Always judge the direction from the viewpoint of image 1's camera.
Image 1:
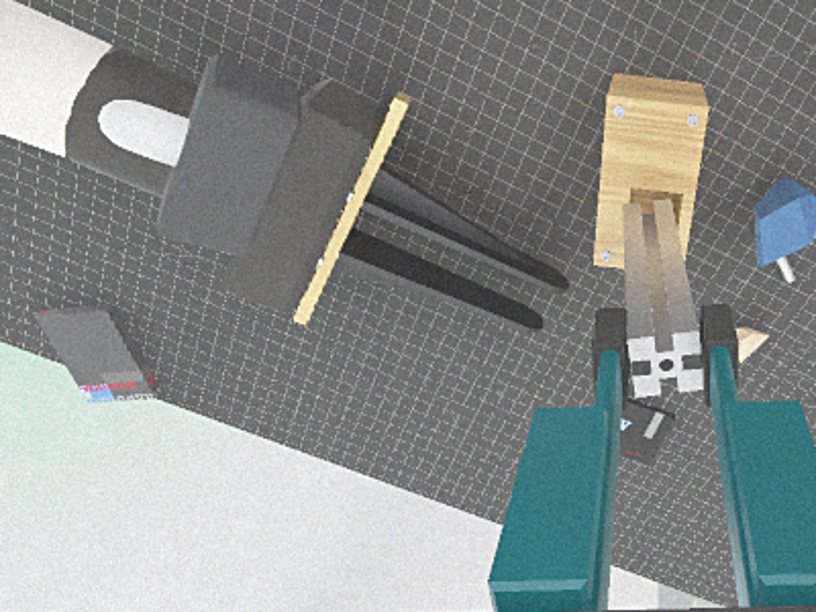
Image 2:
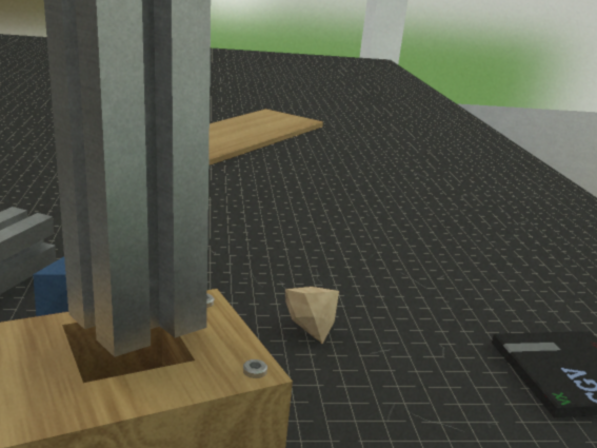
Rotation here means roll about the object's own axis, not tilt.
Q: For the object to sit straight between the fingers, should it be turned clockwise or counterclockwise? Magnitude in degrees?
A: Clockwise, 4°
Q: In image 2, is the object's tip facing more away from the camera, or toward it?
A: Away
